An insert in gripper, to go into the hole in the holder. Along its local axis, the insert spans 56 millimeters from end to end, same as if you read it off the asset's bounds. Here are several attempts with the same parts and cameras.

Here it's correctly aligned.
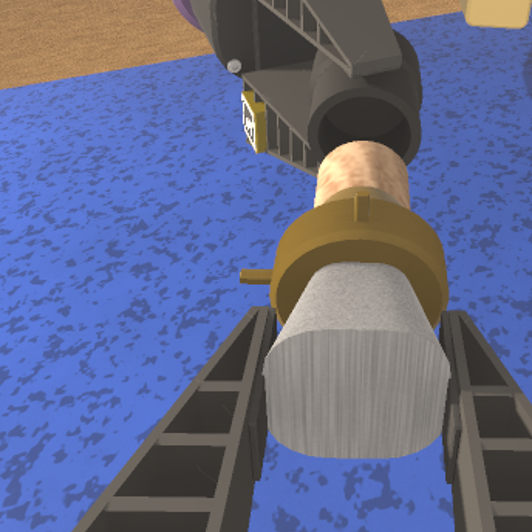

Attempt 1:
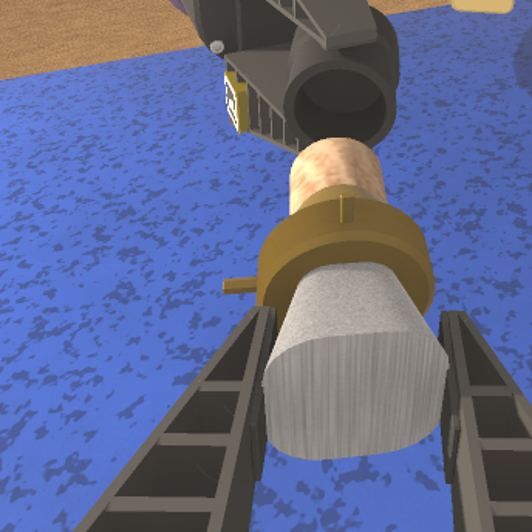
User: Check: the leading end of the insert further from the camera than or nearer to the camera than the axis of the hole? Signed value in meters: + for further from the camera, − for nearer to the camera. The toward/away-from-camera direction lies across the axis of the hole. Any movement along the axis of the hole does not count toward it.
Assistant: +0.0043

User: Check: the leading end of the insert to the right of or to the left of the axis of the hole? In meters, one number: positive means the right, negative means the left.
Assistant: +0.0004
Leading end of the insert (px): x=335, y=171

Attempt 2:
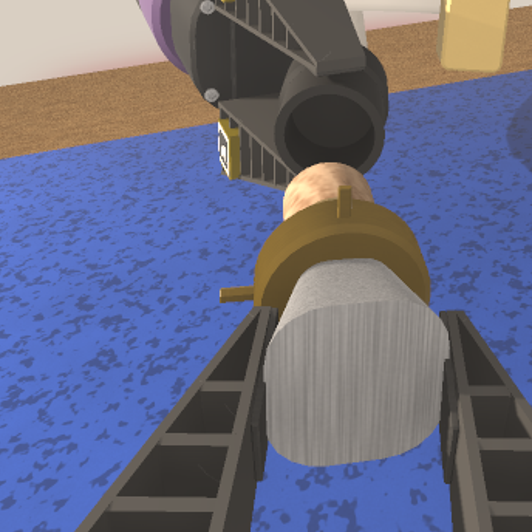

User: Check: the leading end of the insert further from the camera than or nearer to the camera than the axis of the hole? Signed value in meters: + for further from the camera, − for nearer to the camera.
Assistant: +0.0068

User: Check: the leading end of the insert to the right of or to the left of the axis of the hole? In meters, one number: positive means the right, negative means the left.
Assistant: +0.0017
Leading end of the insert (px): x=327, y=200

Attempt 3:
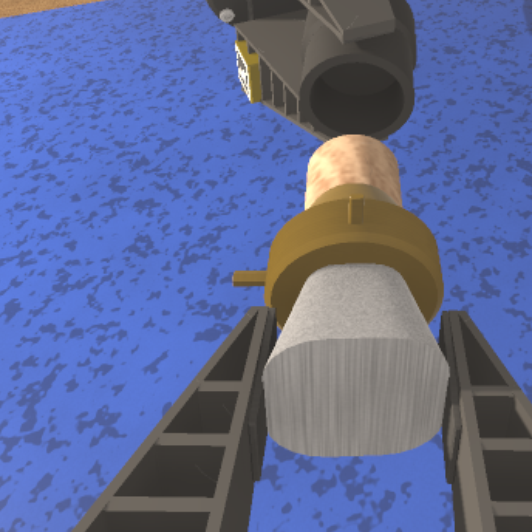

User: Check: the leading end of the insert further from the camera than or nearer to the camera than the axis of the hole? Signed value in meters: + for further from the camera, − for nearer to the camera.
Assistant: +0.0049

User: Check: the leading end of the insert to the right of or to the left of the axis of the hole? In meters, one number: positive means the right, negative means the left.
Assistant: -0.0001
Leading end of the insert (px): x=353, y=168

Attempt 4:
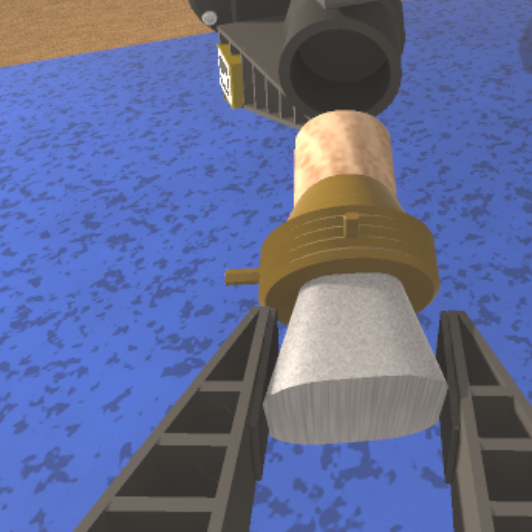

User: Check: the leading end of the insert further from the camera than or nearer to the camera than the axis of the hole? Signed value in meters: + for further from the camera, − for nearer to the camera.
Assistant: +0.0083

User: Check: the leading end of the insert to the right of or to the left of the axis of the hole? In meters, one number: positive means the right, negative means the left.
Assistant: +0.0020
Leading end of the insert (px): x=342, y=139

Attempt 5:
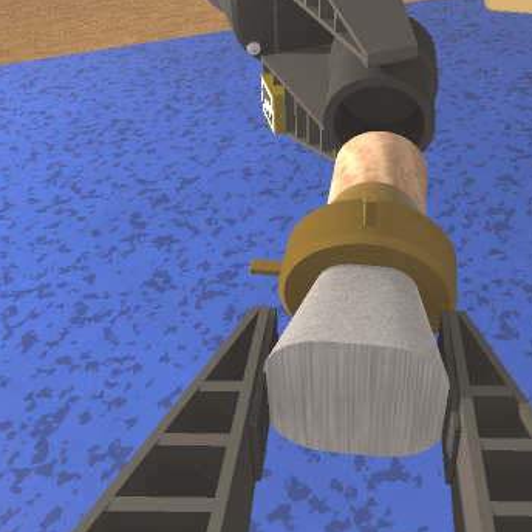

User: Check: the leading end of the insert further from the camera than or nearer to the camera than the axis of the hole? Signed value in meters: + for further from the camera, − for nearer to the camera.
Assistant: -0.0028

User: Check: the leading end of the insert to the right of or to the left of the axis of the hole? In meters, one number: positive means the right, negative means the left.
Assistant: +0.0011
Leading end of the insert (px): x=381, y=164

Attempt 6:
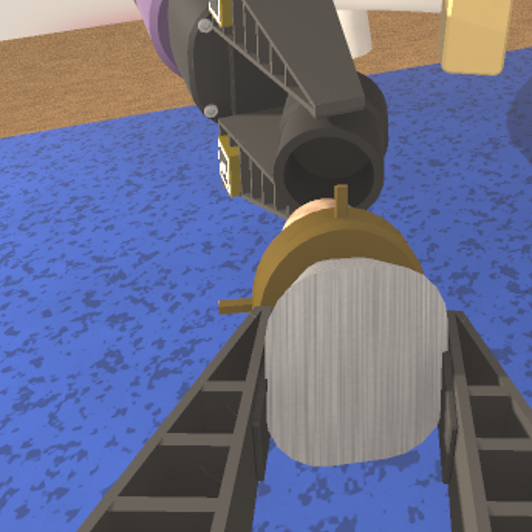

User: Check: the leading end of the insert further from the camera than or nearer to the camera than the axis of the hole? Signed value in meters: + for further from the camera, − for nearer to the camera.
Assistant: +0.0061
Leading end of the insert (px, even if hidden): x=323, y=240

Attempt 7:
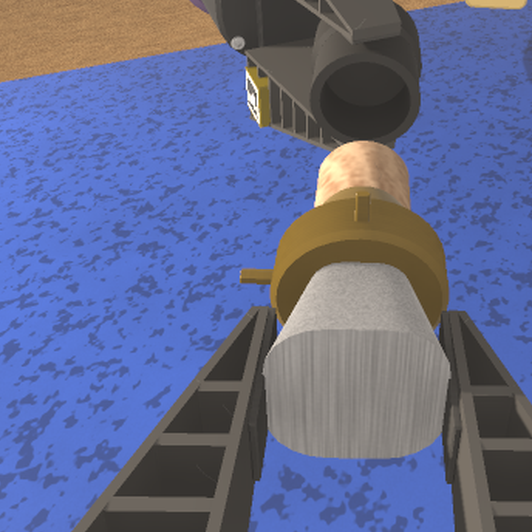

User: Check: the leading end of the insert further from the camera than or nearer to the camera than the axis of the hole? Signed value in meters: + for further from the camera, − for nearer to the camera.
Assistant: +0.0056

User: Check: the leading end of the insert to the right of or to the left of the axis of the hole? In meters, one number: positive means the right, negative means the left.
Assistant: +0.0003
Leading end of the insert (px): x=363, y=175
